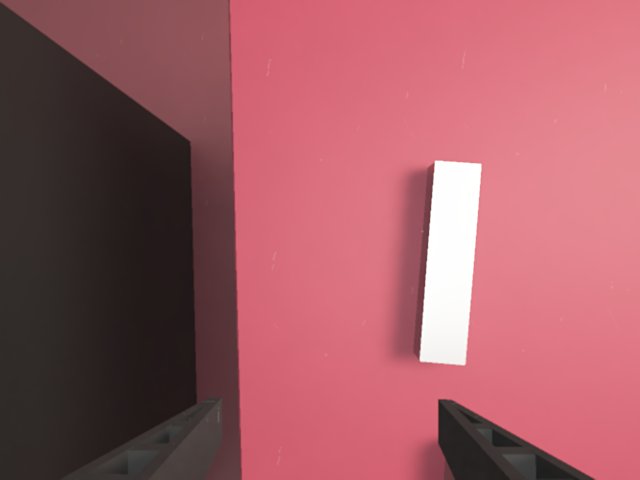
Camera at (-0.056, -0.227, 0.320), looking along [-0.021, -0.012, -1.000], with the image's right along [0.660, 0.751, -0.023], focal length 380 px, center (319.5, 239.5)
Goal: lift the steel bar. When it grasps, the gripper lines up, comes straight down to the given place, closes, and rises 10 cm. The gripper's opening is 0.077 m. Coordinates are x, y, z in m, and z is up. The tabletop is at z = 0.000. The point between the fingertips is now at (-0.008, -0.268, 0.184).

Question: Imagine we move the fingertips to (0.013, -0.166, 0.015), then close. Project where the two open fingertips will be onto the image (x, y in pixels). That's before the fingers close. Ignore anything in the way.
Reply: (394, 257) and (491, 257)

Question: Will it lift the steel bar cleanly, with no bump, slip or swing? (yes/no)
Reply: yes

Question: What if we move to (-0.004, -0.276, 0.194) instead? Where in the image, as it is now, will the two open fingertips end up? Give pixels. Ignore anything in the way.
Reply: (204, 458) and (437, 461)

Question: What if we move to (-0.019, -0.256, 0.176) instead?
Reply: (232, 366) and (436, 368)

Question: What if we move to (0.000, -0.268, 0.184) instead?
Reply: (235, 435) and (452, 437)

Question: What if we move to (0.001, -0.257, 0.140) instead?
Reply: (277, 376) and (442, 377)

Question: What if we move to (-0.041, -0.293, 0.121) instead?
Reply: (179, 347) and (326, 347)

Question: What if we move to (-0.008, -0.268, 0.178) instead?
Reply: (226, 411) and (433, 413)

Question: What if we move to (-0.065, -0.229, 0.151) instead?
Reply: (224, 231) and (397, 230)
